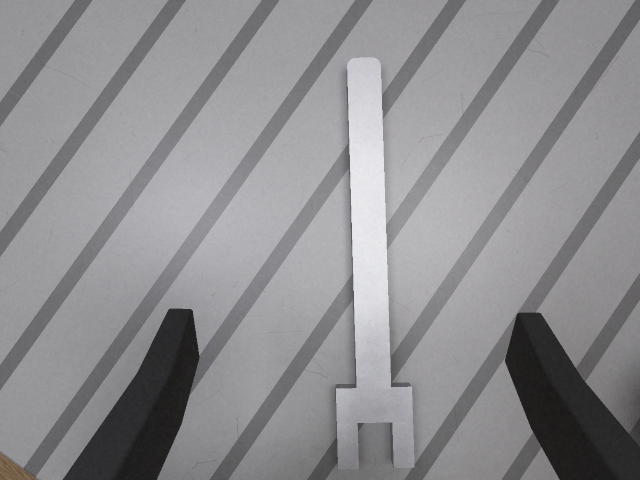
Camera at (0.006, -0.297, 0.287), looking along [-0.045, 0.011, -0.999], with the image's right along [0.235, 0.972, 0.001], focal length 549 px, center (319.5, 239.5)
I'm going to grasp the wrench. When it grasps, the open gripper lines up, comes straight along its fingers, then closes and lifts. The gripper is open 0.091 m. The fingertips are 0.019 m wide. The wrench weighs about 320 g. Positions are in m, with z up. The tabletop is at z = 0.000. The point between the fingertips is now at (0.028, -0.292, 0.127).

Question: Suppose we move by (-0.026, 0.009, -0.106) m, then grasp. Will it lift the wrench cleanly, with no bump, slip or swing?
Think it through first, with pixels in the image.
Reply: Open fingertips: (250, 250) and (438, 252)
Their height above the table: 0.021 m
Way in: clear.
Between the pads: nothing. They close 0.007 m short of it.
Answer: No
